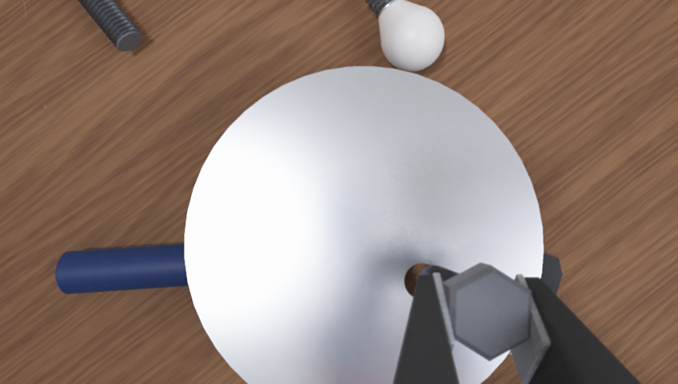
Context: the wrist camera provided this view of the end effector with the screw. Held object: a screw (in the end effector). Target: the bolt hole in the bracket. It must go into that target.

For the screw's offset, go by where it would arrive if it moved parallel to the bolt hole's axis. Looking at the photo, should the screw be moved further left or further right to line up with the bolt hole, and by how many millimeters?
Further left, 3.6 mm
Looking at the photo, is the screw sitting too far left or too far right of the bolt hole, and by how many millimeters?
Too far right, 3.6 mm
